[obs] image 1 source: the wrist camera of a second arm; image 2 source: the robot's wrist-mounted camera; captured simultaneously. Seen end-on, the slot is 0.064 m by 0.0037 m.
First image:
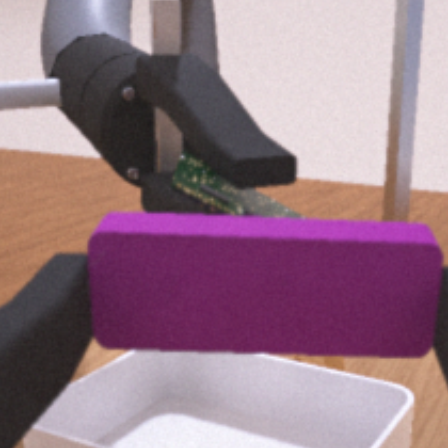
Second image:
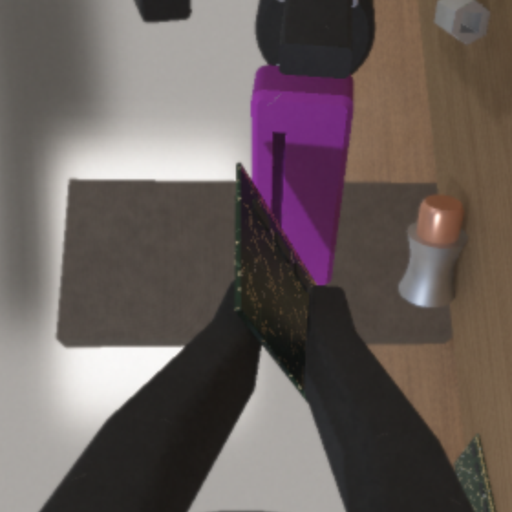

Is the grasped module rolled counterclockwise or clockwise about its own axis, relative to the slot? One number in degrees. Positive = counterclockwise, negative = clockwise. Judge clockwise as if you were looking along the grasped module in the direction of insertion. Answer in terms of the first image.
27.8
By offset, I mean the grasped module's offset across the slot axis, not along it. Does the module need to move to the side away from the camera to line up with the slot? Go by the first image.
No
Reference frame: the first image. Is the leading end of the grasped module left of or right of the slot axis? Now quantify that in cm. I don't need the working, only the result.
left, 0.24 cm
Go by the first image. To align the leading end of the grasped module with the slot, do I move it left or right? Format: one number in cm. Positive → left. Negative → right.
-0.24
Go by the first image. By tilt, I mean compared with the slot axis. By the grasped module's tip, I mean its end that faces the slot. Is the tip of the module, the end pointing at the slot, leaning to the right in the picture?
Yes
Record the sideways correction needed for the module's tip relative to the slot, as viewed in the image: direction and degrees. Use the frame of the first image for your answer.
Left, 4.8°
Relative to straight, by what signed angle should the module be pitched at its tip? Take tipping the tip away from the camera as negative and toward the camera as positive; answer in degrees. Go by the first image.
-6.1°
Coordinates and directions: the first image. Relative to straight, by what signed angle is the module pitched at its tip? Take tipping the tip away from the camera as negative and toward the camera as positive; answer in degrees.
+6.1°
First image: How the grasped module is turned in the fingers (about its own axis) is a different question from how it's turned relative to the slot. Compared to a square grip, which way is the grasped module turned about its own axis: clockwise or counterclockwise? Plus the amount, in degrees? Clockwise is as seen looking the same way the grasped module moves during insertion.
counterclockwise, 28.0 degrees
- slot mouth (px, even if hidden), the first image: [283, 248]
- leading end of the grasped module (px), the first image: [274, 240]
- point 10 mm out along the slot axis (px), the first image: [283, 235]
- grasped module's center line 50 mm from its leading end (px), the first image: [263, 202]
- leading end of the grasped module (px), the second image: [283, 235]
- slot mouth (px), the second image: [277, 212]
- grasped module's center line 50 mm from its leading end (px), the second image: [292, 350]
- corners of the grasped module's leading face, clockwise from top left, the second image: [237, 165], [242, 163], [322, 292], [318, 294]
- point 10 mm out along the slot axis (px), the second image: [275, 232]
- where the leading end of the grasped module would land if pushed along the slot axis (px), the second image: [286, 208]
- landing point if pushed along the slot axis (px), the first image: [273, 259]
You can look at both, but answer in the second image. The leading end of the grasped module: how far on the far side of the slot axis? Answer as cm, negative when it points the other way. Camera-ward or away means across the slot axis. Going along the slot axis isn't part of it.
-0.25
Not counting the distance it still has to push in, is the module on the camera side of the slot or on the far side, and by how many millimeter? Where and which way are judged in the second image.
On the camera side, 2.5 mm.
